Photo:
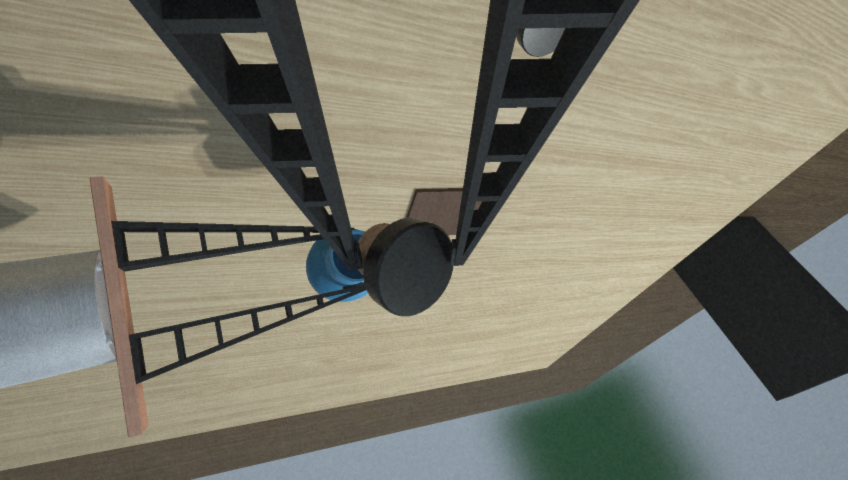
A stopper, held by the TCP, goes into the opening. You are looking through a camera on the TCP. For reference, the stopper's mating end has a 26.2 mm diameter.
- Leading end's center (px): [380, 251]
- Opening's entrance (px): [356, 255]
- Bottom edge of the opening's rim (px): [356, 279]
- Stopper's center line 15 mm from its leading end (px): [401, 262]
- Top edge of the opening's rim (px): [357, 232]
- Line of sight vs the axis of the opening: 12.8°
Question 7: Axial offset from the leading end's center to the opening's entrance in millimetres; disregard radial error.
Can't tell exactly when looking along the axis: roughly 48 to 74 mm. A look from the side would help.
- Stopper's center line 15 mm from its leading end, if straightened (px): [389, 245]
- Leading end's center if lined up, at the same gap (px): [386, 233]
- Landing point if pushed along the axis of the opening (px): [352, 269]
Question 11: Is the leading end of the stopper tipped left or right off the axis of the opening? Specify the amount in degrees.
20.8° left
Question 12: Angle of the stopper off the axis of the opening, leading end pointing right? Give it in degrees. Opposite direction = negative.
-20.8
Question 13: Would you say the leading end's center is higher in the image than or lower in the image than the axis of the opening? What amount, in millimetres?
7.9 mm lower
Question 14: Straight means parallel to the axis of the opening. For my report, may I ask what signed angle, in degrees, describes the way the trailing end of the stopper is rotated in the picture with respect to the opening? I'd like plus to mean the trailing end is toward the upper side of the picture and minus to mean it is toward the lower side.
-22.6°
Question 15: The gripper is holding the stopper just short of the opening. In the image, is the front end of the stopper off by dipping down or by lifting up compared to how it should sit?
up
